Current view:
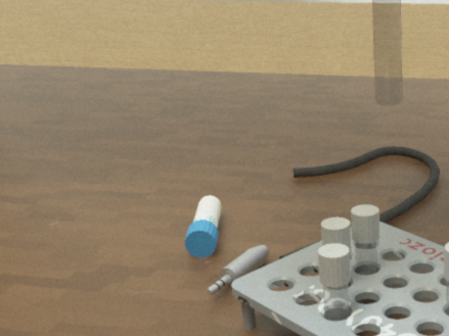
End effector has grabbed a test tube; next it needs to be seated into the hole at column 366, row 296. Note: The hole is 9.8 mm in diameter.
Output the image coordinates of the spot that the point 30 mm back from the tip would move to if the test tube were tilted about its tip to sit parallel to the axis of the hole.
[387, 7]
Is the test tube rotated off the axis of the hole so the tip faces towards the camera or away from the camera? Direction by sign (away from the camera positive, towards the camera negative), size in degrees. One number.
2
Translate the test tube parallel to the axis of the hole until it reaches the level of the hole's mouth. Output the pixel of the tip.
[391, 304]
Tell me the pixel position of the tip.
[389, 101]
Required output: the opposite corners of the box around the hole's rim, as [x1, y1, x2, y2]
[354, 289, 379, 302]
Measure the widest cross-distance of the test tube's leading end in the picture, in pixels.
24 px
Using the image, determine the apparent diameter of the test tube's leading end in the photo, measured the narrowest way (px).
8 px
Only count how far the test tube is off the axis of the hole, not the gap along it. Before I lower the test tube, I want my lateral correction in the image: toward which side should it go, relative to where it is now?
The left.
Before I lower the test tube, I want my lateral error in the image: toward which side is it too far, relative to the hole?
The right.
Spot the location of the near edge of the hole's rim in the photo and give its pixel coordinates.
[366, 302]
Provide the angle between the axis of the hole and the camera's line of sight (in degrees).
59°
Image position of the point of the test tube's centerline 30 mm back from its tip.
[386, 8]
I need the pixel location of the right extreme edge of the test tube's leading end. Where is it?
[401, 101]
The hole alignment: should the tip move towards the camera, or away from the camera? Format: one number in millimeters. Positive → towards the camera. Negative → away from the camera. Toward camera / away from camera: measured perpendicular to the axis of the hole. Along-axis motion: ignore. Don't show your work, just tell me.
-6.2
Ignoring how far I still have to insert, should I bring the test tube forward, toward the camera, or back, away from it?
I should bring it back.
